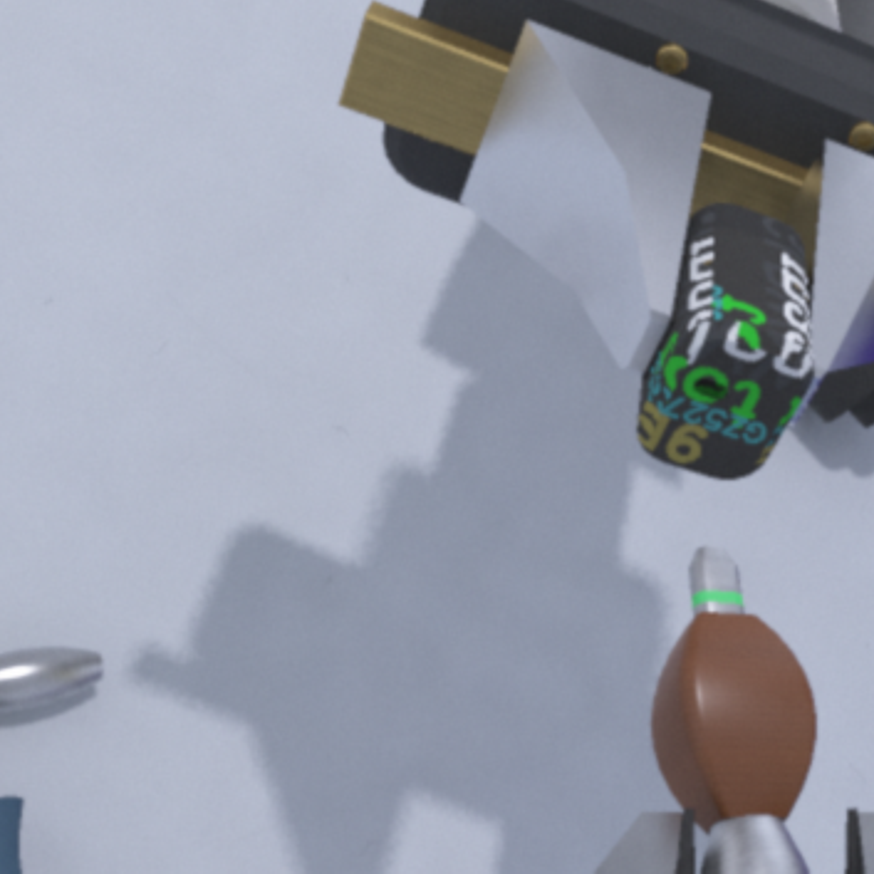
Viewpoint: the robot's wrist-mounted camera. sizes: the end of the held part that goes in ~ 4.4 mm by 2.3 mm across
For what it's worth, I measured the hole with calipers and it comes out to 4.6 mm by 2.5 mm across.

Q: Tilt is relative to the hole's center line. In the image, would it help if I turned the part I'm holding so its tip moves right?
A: Yes

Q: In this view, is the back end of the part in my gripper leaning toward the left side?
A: No

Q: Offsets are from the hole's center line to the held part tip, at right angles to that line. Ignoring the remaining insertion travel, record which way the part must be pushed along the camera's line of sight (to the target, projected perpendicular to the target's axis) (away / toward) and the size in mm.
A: Away, 23.4 mm

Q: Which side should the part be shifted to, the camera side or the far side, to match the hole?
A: The far side, 23.4 mm.

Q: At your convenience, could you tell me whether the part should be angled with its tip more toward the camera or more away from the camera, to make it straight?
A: Away
